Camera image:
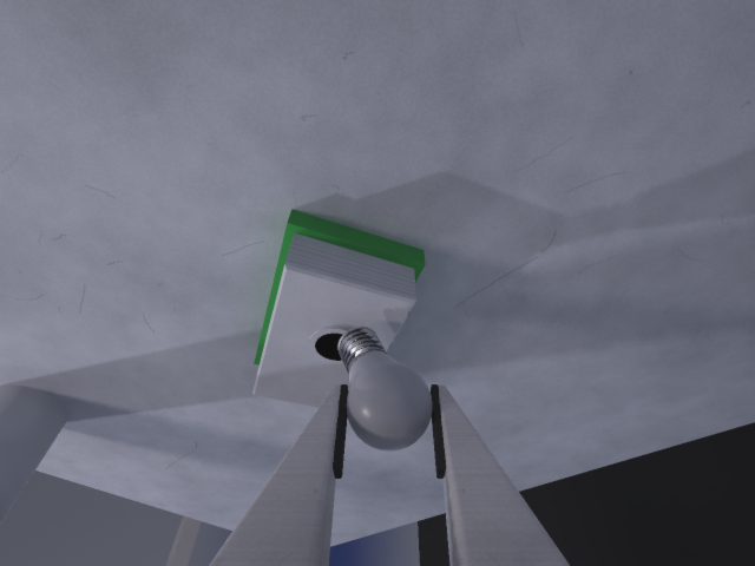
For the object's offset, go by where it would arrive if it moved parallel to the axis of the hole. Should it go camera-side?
No.
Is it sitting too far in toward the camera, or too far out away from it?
Too far in toward the camera
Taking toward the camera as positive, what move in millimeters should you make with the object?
-11 mm
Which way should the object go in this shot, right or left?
It should go left.
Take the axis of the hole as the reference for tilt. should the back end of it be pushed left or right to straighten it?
left
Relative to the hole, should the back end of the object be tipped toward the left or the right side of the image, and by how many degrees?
Toward the left side, 20 degrees
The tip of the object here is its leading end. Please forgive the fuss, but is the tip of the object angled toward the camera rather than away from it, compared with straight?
No
